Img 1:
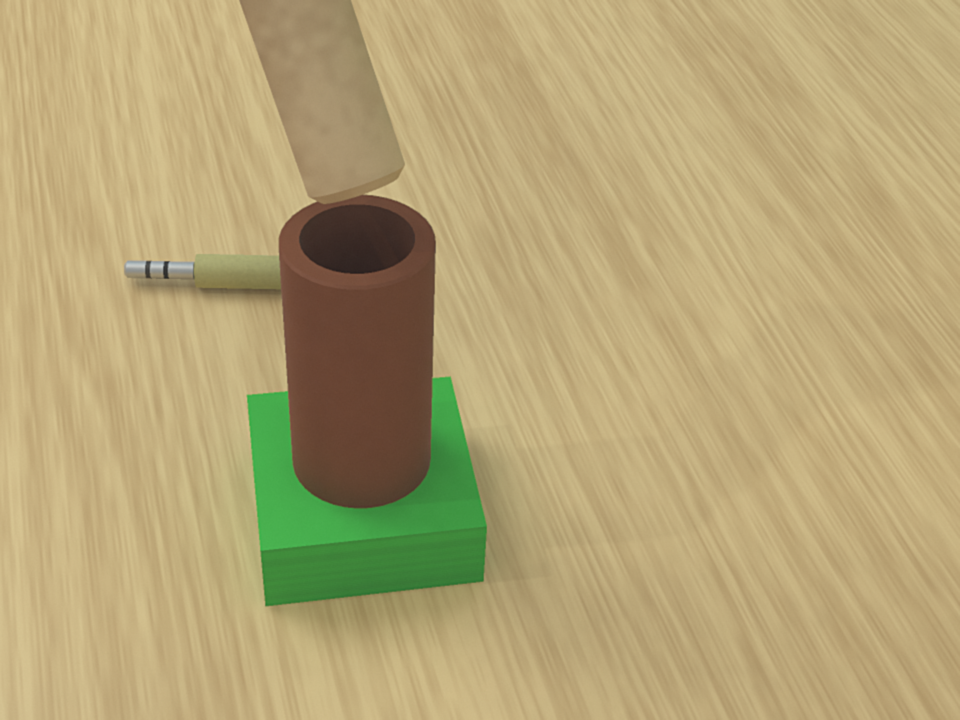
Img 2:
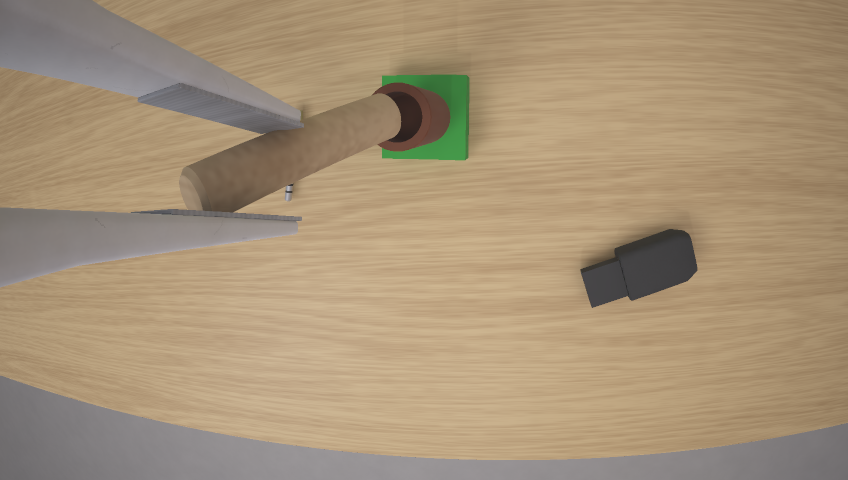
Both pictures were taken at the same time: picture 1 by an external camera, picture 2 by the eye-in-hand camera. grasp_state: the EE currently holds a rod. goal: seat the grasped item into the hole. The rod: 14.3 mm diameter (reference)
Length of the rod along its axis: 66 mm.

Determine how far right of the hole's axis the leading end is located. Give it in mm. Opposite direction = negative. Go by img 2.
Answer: -1
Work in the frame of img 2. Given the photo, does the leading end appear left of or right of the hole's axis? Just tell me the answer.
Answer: Left
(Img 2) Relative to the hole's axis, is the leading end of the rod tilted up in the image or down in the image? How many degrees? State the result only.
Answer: Up, 14.7 deg
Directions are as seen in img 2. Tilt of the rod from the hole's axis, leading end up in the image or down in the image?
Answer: Up
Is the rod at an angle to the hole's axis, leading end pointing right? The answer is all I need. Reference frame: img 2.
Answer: Yes
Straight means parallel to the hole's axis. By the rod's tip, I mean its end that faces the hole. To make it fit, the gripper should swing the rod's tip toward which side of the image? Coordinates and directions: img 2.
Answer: Left
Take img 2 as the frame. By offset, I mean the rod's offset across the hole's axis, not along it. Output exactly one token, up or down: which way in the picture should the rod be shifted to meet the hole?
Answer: down
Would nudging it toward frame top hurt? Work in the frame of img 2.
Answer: Yes
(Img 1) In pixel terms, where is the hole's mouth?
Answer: [357, 238]
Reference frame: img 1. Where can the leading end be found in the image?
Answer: [359, 189]
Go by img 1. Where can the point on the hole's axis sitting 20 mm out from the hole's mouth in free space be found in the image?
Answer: [354, 117]
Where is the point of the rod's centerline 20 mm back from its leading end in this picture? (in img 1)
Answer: [312, 50]
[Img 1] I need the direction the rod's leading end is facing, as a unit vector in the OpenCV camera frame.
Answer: [0.30, 0.92, 0.26]
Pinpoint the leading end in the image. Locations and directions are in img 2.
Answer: [386, 114]
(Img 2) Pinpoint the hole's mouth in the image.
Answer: [396, 117]
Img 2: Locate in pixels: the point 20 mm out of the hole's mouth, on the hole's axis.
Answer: [379, 117]
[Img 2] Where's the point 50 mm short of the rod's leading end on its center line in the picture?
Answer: [247, 172]
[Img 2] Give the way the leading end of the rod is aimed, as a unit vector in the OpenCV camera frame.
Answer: [0.62, -0.44, 0.65]
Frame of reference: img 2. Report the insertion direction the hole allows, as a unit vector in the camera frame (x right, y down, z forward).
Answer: [0.19, -0.26, 0.95]
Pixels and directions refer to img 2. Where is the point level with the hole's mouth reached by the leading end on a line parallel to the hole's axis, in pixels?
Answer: [392, 115]
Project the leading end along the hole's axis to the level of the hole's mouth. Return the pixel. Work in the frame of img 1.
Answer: [360, 231]
